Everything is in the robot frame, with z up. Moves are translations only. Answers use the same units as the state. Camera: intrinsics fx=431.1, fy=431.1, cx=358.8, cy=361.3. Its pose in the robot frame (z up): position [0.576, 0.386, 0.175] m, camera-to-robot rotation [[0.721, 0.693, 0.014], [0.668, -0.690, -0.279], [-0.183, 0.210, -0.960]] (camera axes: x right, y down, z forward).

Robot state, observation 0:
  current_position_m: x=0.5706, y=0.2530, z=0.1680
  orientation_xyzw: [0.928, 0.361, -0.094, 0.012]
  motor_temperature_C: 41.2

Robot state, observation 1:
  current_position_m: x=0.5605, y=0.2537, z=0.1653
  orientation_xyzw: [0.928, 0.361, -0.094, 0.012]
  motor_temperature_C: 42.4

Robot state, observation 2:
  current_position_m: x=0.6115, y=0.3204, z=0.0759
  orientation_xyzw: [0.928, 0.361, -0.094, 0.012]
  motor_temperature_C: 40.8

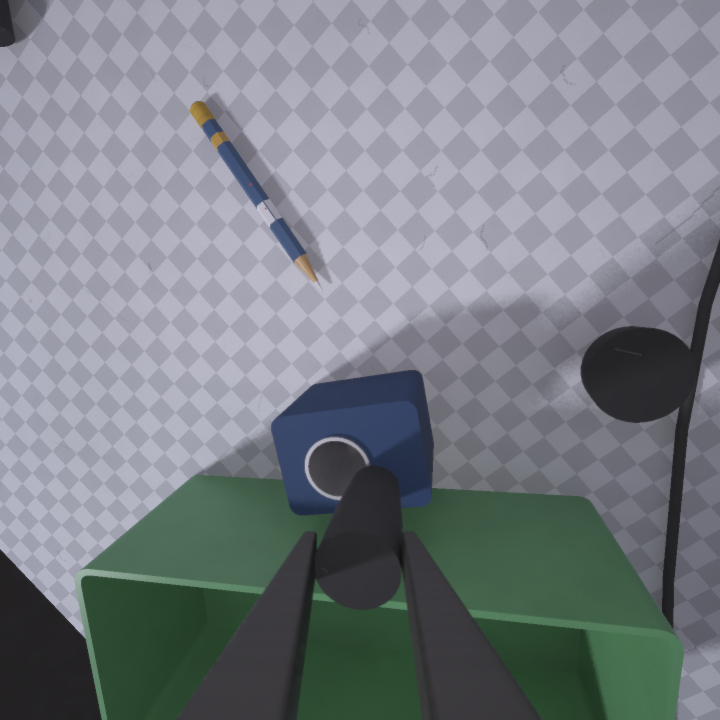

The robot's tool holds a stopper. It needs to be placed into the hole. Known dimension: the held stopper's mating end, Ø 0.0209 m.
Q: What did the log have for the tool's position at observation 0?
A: x=0.5706, y=0.2530, z=0.1680
